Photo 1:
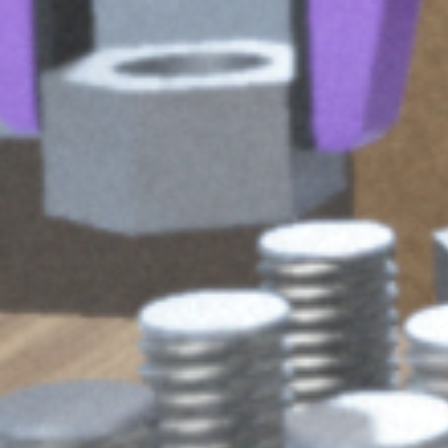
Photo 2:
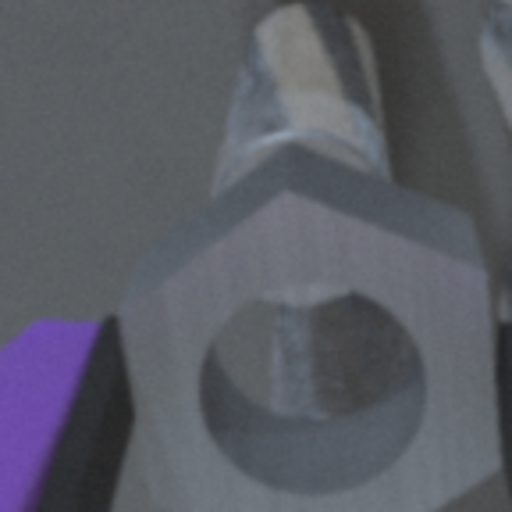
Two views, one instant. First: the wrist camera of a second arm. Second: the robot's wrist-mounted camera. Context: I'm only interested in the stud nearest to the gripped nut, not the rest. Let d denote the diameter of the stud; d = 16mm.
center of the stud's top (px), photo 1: (214, 310)
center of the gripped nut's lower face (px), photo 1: (197, 202)
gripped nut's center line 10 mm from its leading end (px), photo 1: (194, 100)
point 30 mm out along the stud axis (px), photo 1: (205, 11)
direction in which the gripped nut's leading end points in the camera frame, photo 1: [0.03, 1.00, 0.00]
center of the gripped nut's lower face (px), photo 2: (313, 324)
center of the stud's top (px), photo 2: (300, 221)
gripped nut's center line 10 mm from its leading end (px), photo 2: (312, 373)
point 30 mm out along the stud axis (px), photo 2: (294, 353)
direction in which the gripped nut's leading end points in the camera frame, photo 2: [0.07, -0.44, 0.90]
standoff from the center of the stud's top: 12 mm
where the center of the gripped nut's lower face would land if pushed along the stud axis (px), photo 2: (314, 275)
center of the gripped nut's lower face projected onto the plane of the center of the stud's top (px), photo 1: (200, 323)
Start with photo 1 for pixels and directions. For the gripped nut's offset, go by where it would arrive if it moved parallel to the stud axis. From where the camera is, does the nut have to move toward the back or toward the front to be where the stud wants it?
back
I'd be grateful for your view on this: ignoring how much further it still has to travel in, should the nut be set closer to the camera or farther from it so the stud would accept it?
farther
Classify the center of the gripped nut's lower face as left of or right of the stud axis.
left
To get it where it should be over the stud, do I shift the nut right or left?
right
